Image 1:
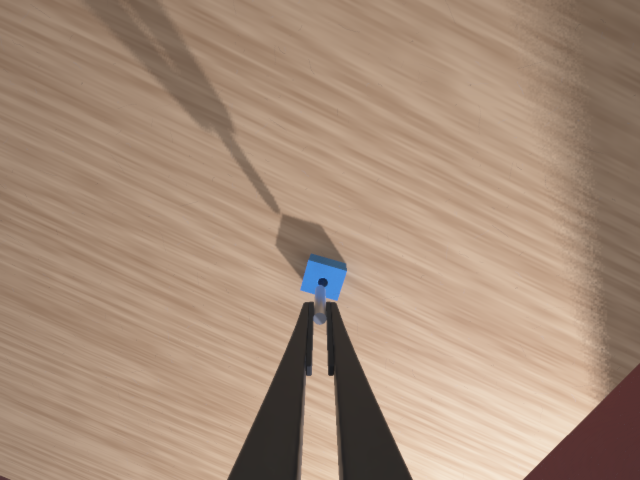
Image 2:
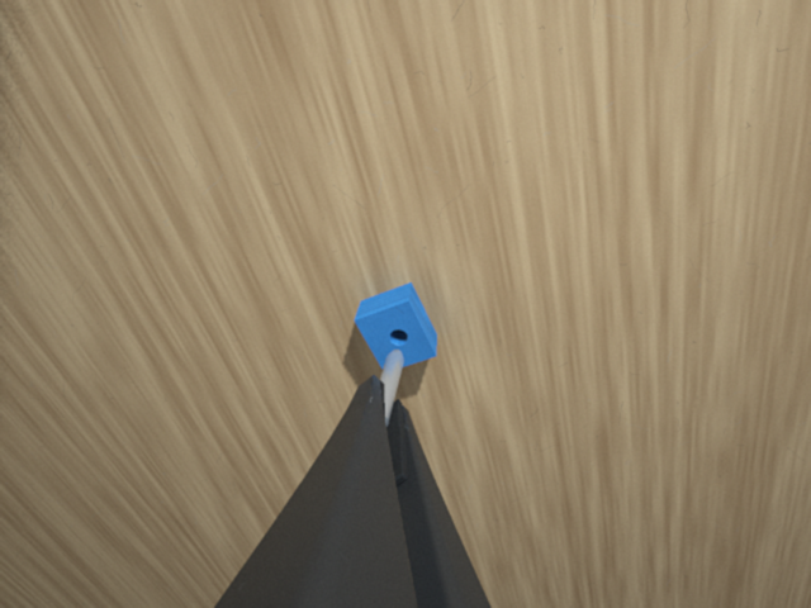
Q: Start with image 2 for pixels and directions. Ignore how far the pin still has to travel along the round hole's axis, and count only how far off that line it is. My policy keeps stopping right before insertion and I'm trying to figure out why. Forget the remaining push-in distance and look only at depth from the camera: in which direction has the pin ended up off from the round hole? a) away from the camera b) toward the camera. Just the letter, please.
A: a
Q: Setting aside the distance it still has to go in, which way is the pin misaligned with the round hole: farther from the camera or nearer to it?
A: Farther
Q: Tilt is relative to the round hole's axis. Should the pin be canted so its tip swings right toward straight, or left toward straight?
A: Left
